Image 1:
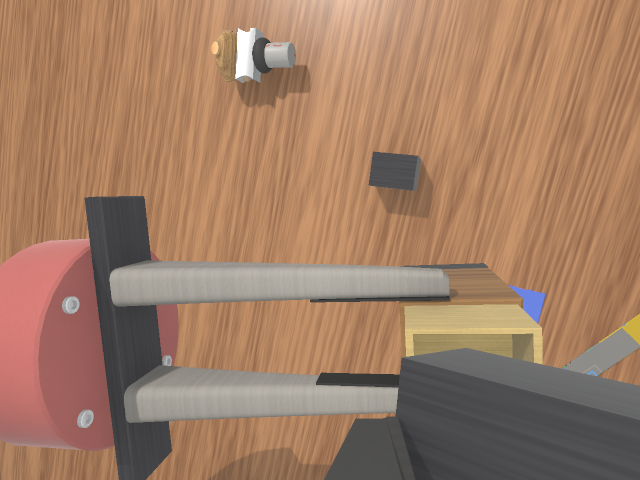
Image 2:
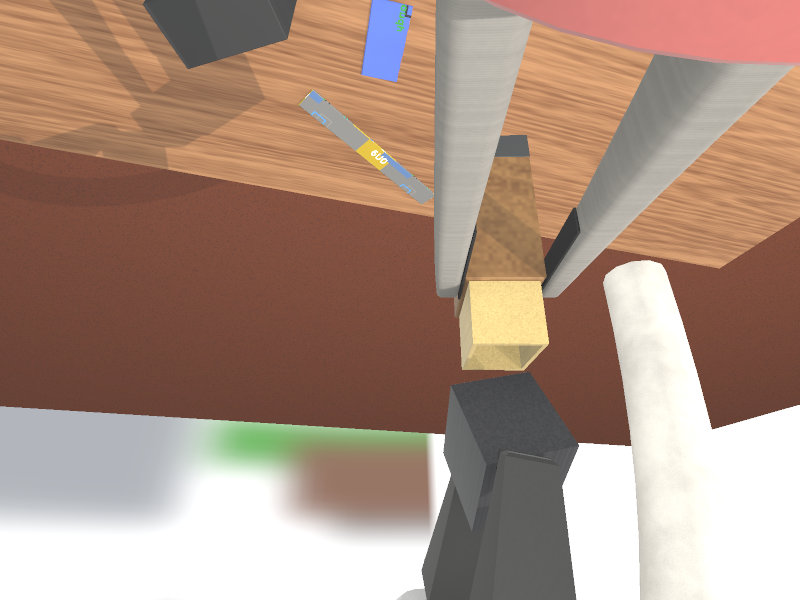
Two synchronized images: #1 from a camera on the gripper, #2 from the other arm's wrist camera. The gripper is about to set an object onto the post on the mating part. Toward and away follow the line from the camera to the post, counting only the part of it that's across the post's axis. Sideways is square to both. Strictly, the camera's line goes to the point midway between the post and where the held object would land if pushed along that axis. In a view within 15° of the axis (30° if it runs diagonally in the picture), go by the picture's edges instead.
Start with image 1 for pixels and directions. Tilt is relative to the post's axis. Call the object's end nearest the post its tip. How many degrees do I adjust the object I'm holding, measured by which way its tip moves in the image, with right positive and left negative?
-21°
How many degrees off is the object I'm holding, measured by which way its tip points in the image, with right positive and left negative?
21°
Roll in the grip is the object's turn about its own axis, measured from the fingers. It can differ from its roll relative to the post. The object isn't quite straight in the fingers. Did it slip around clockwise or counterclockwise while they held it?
It slipped around clockwise, 10 degrees.
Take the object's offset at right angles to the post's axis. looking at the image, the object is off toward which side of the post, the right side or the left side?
the right side
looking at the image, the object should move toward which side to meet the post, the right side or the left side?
the left side
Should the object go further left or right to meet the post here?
left
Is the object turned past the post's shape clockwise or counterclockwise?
clockwise
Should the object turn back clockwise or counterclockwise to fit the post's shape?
counterclockwise
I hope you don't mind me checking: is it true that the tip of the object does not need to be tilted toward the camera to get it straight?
No
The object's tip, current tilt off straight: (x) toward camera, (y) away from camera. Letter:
y
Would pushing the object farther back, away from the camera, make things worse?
Yes
